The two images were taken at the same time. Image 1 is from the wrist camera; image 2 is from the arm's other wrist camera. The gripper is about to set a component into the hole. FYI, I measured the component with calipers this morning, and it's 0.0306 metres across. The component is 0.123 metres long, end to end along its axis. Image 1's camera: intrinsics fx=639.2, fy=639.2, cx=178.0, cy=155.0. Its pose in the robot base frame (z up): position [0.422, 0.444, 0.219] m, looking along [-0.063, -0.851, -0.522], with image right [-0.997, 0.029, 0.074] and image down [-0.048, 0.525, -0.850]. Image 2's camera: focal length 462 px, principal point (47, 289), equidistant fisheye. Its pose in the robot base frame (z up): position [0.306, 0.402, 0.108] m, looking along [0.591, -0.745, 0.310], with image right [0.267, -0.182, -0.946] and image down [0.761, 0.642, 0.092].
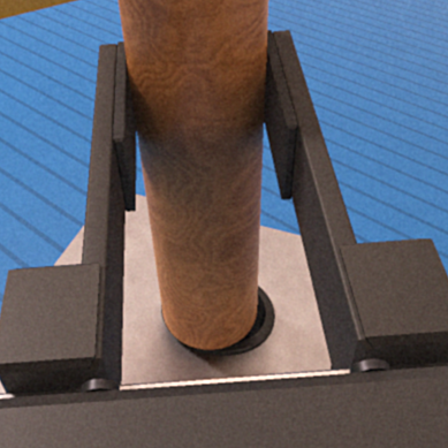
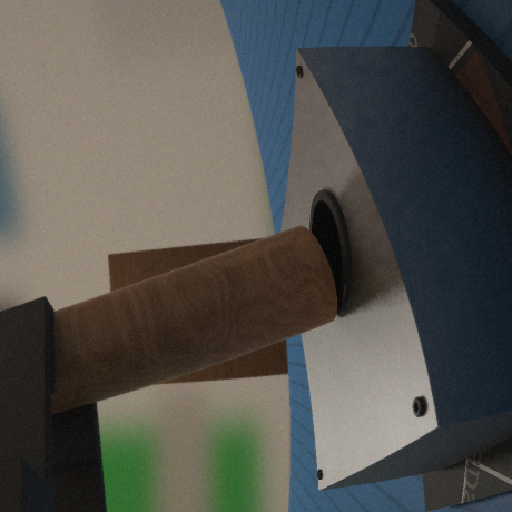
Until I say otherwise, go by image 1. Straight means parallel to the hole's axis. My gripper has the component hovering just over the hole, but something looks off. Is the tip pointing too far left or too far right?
Too far right.

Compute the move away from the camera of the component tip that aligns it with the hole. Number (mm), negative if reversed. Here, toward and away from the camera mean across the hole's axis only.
5

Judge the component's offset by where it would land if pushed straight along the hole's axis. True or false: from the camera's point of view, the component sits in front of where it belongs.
True

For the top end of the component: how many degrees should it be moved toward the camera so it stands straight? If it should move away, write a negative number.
-13°

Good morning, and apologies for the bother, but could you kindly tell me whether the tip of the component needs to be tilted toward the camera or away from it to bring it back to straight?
Toward
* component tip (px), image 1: (209, 306)
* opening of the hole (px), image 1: (218, 306)
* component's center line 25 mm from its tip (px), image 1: (206, 259)
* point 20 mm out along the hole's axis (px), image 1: (225, 261)
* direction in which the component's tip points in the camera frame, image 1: [0.06, 0.73, 0.68]
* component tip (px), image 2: (314, 273)
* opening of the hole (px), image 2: (325, 252)
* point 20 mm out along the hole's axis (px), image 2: (264, 258)
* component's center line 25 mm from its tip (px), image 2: (240, 301)
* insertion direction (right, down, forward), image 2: [0.95, -0.09, -0.31]
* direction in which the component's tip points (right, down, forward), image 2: [0.92, -0.32, -0.24]
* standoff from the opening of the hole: 5 mm
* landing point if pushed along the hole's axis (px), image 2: (328, 272)
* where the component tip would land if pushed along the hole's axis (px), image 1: (207, 317)
